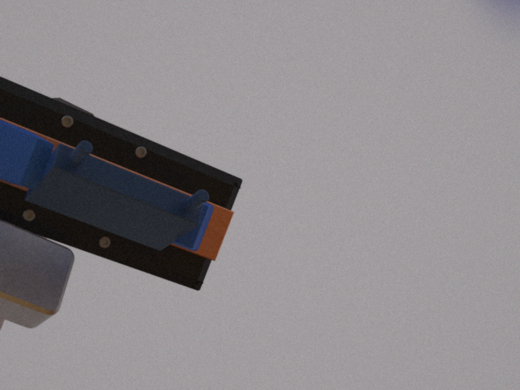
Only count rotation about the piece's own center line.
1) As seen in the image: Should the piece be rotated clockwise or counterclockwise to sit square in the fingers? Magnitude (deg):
0 deg
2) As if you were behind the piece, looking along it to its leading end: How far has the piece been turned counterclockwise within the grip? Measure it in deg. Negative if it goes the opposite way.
0
